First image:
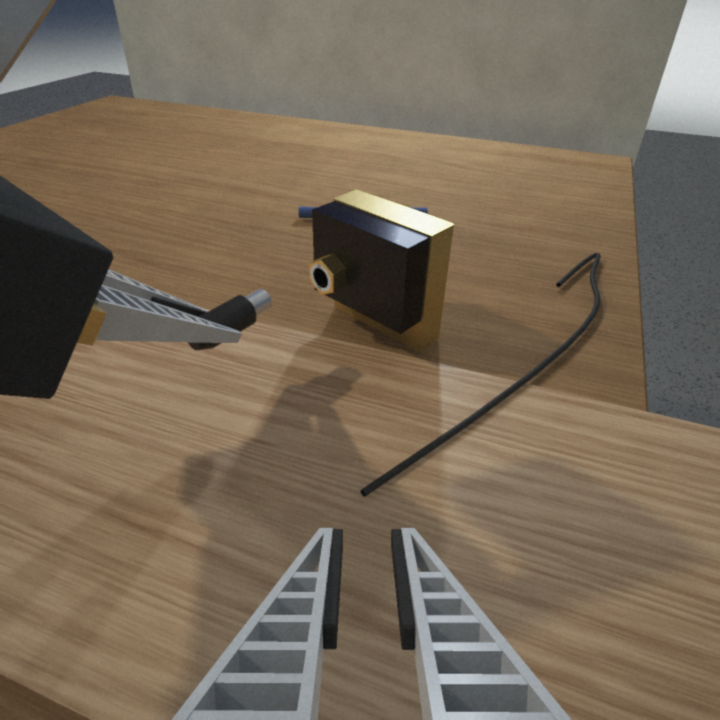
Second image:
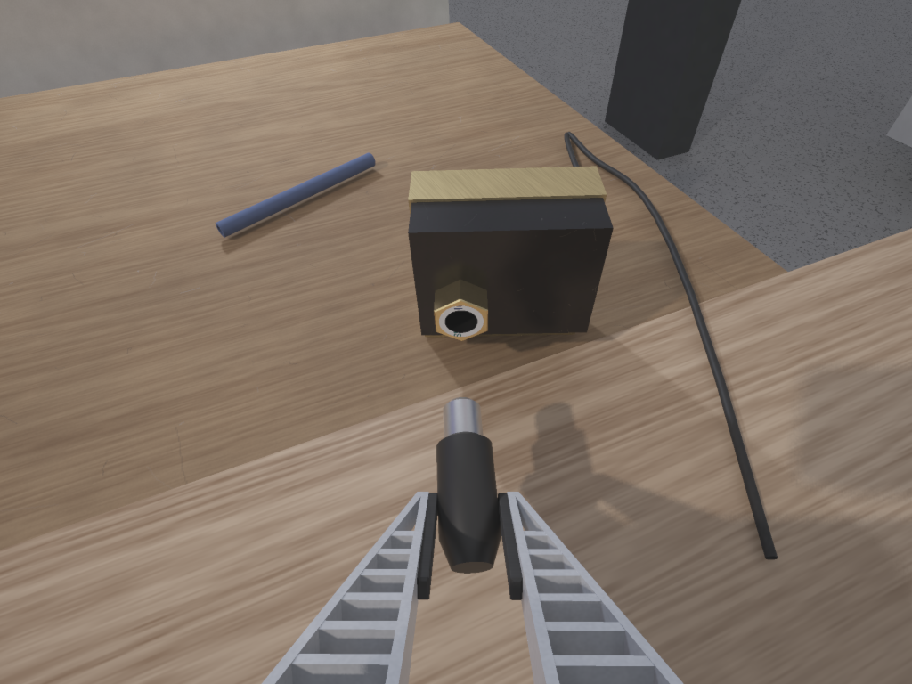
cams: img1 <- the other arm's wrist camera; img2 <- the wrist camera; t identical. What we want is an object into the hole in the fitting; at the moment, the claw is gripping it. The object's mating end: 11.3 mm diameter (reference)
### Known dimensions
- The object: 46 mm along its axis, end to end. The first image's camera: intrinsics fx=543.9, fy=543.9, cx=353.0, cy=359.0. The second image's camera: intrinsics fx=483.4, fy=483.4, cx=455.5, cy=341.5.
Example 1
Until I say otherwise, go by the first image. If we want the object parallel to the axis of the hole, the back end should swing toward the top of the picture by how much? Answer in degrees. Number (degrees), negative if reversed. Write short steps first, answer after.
Leading end at (266, 297)
20 mm back along its center line: (236, 315)
If it were straight, that would be at (234, 313)
The difference has a component of 2.6 px toward the bottom of the picture
At about 2.11 px/mm, that's 2.6 / 2.11 = 1.2 mm
Its back end leans asin(1.2 / 20) = 3° that way, so its leading end points toward the top of the picture
So: 3
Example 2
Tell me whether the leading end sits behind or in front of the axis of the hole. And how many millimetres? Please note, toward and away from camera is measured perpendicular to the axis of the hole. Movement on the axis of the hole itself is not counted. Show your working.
The first image: leading end at (266, 297), hole at (320, 278)
The second image: leading end at (461, 404), hole at (461, 321)
Let g be the gap along the axis, d the offset away from the first image's camera, and s the offset downward in the first image
s ≈ -2.9 mm
In the first image it looks 28.7 mm out along the axis: 0.8 g + 0.6 d = 28.7
In the second image it looks 0.0 mm across the axis (right is positive): -0.78 d + 0.62 s = 0.0
Solving: g = 37.6 mm, d = -2.3 mm
So: 2.3 mm in front
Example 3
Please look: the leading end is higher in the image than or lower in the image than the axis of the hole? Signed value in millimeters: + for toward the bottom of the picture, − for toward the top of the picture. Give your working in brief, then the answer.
Leading end at (266, 297), hole at (320, 278)
Gap along the axis ≈ 37.7 mm
Pushed straight in, it lands at (320, 271)
Its miss has a component of 5.5 px toward the top of the picture
Scale that way ≈ 1.86 px/mm
Offset = 5.5 / 1.86 = 3.0 mm
So: -3.0
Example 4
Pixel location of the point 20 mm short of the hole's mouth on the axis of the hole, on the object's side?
(293, 291)
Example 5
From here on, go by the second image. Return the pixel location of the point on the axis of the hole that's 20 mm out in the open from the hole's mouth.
(461, 365)
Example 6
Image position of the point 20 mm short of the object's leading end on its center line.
(465, 466)
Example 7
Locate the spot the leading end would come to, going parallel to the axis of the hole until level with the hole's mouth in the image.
(461, 314)
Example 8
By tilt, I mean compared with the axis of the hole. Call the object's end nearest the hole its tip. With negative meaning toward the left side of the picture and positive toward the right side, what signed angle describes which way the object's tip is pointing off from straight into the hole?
-3°
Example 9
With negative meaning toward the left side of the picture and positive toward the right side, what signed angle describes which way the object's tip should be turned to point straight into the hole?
+3°
